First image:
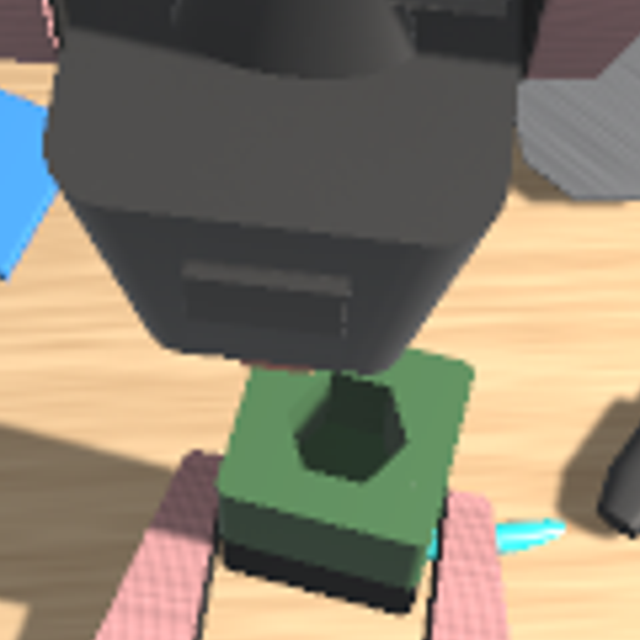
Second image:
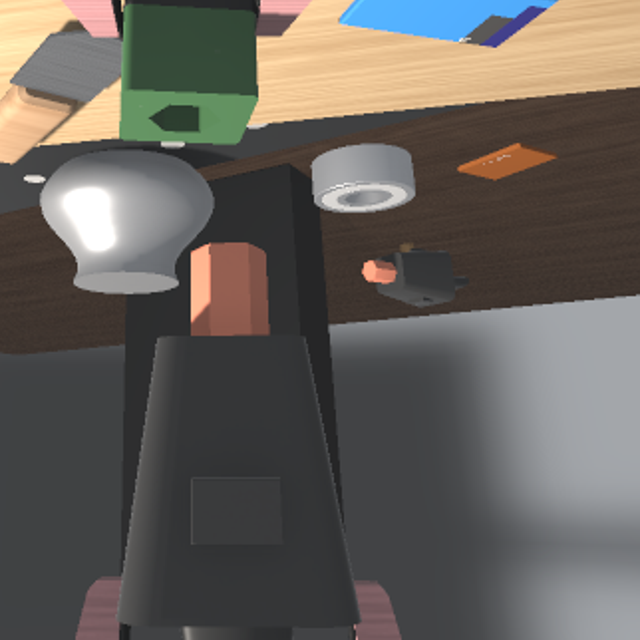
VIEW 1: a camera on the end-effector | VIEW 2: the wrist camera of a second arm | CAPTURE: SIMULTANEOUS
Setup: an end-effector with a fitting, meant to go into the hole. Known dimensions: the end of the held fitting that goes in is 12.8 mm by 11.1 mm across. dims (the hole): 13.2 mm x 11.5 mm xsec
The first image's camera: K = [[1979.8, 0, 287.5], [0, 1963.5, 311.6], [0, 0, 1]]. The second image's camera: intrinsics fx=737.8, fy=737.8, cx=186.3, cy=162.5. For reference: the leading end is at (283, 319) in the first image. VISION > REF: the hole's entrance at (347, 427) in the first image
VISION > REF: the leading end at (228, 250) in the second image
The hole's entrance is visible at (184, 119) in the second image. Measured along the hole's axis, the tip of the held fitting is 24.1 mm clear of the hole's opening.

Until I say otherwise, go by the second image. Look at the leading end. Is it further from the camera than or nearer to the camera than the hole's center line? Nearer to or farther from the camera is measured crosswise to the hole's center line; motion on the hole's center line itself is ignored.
Further
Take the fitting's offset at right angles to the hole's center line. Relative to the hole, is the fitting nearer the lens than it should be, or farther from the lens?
Farther
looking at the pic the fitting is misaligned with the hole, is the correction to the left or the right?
to the left
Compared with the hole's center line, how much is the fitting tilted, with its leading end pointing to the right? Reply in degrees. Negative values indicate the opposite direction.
0
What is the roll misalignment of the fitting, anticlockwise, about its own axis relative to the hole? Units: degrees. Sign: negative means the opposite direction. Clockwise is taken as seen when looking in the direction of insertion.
8
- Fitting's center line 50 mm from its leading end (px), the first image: (293, 47)
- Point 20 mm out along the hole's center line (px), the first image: (356, 356)
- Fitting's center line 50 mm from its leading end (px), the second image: (235, 586)
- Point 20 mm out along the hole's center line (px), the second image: (185, 226)
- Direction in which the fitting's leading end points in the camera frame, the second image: [0.00, -0.93, 0.36]
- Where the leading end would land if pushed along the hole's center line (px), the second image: (225, 121)
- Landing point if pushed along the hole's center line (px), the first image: (280, 407)
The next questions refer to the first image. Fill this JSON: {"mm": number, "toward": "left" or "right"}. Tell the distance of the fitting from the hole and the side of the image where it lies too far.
{"mm": 7.2, "toward": "left"}
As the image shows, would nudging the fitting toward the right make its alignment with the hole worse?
No
